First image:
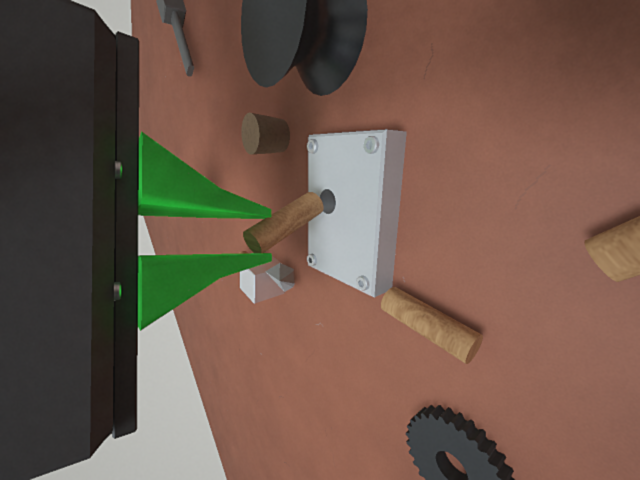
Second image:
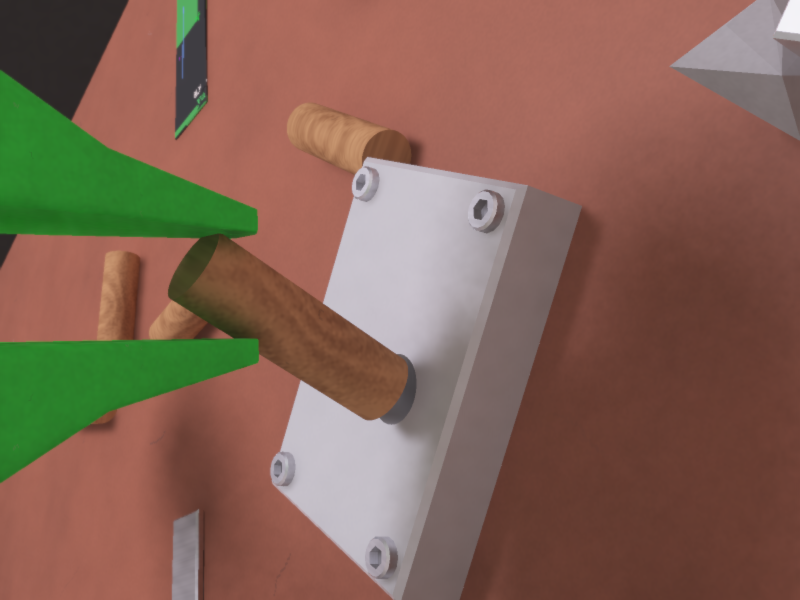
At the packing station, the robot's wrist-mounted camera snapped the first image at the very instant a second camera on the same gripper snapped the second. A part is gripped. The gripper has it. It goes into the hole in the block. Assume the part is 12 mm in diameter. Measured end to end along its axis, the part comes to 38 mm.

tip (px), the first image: [314, 203]
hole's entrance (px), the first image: [327, 201]
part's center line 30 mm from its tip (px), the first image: [267, 233]
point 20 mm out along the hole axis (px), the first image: [293, 205]
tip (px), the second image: [382, 388]
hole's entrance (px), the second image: [394, 389]
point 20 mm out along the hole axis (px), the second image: [294, 373]
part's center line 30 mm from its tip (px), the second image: [238, 293]
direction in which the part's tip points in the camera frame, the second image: [0.70, 0.52, 0.49]
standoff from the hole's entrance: 0.0053 m
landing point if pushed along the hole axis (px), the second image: [407, 391]
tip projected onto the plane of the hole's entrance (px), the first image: [322, 202]
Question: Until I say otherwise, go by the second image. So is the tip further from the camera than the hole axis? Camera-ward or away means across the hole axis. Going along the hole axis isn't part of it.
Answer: no
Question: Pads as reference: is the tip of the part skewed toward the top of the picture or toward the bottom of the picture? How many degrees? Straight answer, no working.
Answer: down, 31°
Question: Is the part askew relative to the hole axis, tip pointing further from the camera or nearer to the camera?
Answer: nearer
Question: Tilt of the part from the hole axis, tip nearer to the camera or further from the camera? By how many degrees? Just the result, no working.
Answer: nearer, 2°
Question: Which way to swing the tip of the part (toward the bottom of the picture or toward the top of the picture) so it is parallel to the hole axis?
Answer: up
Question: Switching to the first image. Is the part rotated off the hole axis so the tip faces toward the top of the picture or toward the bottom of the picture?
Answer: up
